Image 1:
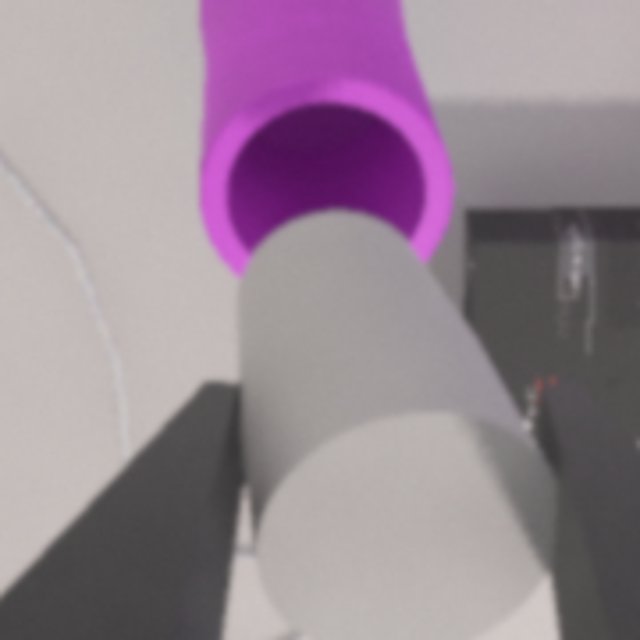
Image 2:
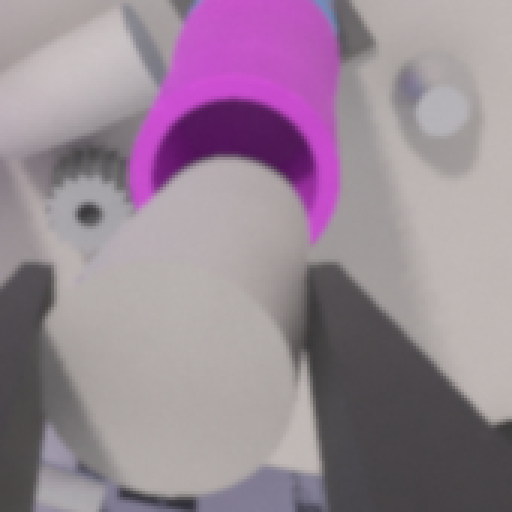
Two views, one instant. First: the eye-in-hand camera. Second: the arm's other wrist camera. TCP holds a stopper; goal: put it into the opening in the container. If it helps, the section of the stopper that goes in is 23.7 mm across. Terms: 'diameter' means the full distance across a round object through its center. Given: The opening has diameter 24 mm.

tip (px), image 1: [331, 298]
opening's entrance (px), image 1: [326, 196]
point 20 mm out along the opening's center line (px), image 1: [337, 272]
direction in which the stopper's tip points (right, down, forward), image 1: [-0.18, -0.29, 0.94]
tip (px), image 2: [230, 233]
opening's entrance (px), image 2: [234, 179]
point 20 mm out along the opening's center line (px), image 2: [225, 226]
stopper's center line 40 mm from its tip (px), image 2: [168, 370]
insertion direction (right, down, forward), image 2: [0.10, -0.12, 0.99]
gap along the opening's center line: 24.6 mm
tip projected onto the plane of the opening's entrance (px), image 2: [240, 175]
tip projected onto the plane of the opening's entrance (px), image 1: [318, 200]
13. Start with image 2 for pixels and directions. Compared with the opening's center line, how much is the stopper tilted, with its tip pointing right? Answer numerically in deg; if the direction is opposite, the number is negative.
5
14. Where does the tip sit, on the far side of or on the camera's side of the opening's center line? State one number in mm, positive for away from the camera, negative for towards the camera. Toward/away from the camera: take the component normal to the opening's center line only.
-0.7
